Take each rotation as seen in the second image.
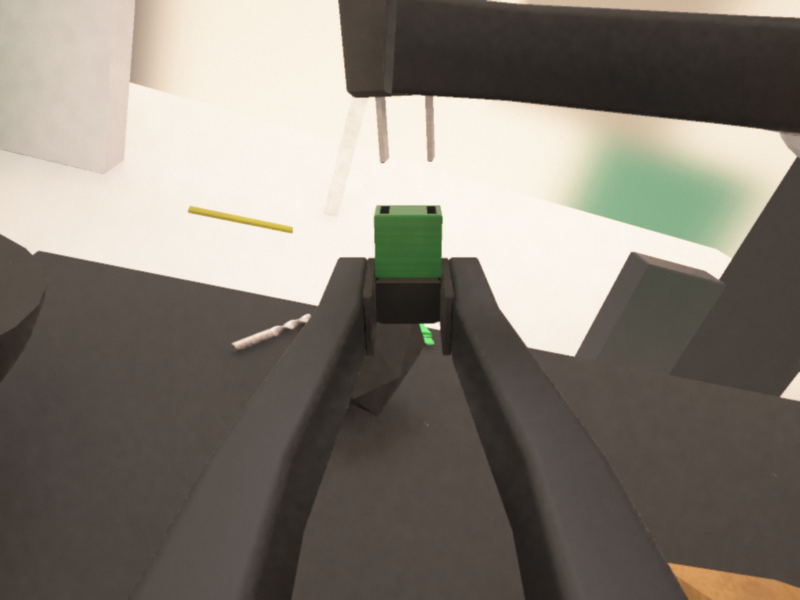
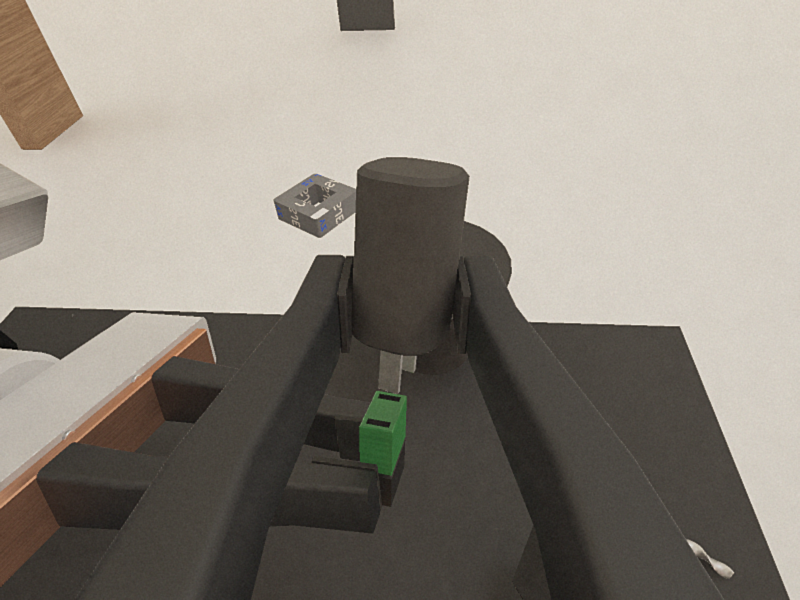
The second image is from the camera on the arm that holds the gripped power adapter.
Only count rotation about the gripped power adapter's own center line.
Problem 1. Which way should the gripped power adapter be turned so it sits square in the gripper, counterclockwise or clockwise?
Counterclockwise
